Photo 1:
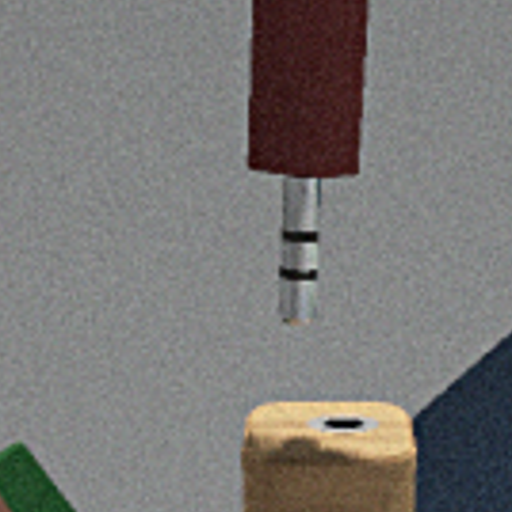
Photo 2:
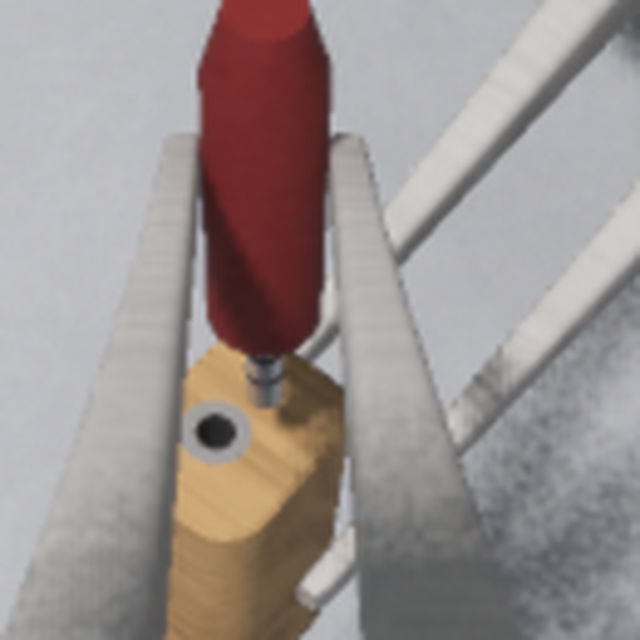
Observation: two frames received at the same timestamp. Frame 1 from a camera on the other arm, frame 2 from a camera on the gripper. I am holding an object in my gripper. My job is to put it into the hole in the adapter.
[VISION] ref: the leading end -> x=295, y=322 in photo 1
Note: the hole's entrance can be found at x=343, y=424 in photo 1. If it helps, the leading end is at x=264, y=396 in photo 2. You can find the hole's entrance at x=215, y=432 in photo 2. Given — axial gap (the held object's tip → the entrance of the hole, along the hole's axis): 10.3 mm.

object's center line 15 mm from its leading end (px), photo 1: x=303, y=158
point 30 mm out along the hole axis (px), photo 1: x=344, y=103
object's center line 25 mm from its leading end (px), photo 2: x=264, y=232
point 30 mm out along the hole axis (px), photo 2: x=225, y=255
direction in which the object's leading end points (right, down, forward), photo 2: [0.01, 0.62, 0.78]
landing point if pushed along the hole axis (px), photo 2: x=259, y=451
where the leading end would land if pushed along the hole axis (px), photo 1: x=296, y=426

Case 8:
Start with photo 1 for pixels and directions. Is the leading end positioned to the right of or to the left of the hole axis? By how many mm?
4.6 mm left

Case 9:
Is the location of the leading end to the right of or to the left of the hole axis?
left

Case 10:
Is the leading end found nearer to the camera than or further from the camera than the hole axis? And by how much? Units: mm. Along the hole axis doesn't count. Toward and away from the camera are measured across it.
1.0 mm nearer

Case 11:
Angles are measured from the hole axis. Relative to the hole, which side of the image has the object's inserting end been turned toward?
Left

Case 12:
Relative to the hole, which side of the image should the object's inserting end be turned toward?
Right

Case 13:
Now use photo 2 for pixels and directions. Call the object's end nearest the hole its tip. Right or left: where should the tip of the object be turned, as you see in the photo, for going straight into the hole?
left

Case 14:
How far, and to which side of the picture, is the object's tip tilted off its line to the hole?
3° to the right

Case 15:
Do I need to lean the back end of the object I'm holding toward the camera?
Yes.

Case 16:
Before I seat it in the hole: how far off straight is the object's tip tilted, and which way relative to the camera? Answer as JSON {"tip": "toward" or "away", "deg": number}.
{"tip": "toward", "deg": 2}

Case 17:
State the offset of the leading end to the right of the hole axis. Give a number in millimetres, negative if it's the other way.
+4.4

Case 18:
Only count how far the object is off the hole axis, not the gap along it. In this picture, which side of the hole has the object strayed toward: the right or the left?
It has strayed toward the right.
